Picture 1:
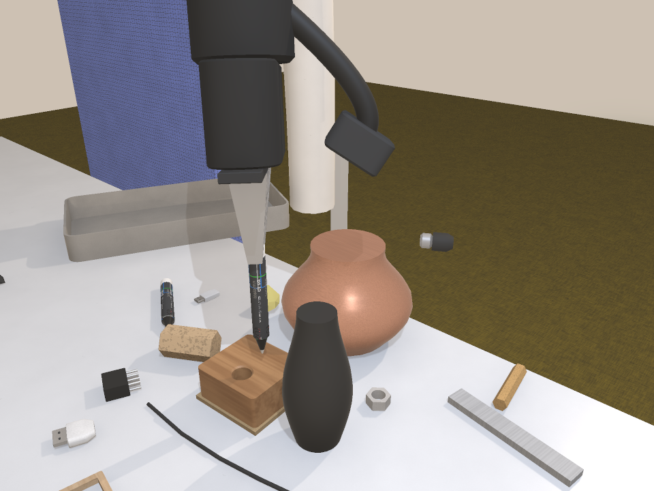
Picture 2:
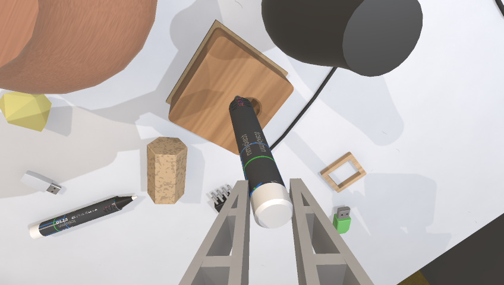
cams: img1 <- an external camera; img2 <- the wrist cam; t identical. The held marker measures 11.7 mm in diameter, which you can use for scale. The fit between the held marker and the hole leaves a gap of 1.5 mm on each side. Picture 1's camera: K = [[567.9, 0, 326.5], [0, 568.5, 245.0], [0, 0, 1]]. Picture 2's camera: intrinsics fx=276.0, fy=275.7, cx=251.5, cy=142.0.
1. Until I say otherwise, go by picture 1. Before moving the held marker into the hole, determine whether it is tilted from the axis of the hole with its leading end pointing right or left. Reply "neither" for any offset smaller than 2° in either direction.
neither
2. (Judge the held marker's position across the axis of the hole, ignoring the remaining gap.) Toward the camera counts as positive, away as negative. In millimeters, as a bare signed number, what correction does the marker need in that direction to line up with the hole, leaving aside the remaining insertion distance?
5.6
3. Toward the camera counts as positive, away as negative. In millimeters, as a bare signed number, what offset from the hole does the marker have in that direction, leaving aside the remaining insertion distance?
-5.6
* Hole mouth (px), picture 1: [241, 372]
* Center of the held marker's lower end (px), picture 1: [262, 353]
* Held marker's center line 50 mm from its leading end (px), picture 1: [258, 293]
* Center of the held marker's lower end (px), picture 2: [236, 95]
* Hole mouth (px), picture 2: [248, 109]
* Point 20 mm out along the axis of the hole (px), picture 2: [254, 125]
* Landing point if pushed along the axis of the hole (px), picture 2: [234, 88]
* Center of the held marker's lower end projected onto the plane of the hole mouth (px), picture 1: [263, 365]
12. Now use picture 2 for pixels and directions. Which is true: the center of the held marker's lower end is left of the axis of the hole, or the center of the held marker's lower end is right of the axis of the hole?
Left
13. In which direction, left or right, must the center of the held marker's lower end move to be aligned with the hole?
Right
